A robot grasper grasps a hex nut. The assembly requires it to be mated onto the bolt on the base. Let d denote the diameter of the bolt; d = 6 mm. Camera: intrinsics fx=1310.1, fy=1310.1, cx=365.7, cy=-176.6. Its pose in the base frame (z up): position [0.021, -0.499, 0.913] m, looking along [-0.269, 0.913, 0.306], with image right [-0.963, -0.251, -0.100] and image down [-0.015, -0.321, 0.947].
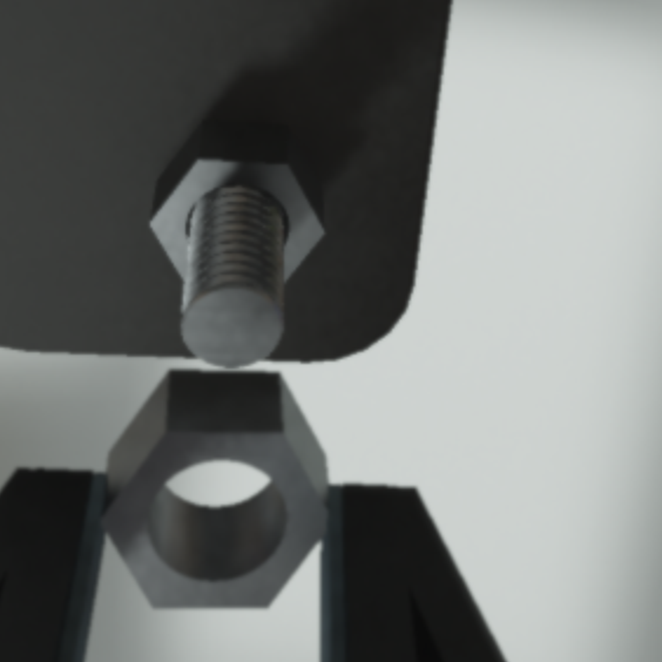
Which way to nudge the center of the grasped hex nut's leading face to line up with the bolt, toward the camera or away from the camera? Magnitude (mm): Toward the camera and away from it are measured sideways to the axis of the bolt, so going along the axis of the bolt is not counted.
1.1 mm toward

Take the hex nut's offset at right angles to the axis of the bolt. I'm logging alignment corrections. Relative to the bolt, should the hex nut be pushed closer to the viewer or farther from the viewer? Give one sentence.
It should be pushed closer to the viewer.

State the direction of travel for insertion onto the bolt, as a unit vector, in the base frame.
[-0.19, 0.98, 0.00]

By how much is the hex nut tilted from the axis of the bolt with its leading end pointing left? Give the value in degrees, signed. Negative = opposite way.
+2

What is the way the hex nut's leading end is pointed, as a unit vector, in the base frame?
[-0.16, 0.98, 0.11]

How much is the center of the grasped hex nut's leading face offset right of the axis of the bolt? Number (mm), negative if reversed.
-0.4

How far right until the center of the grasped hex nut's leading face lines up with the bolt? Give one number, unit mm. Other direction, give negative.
+0.4

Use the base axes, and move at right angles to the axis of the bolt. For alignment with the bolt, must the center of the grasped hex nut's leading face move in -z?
yes

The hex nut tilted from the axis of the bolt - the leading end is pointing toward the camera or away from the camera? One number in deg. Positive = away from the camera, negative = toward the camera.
+6

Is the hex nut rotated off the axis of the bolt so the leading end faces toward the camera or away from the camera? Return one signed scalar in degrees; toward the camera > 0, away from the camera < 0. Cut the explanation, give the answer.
-6

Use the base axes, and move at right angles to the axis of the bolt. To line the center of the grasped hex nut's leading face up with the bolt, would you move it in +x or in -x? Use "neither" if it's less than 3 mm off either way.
neither
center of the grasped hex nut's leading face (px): (218, 449)
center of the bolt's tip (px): (232, 328)
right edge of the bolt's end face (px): (283, 330)
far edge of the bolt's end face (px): (229, 370)
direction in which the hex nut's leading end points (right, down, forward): [-0.10, -0.21, 0.97]
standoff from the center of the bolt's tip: 7.8 mm
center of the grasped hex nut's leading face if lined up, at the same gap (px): (226, 432)
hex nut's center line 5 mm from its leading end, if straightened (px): (213, 530)
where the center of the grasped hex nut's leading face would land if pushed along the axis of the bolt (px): (224, 345)
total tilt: 7°
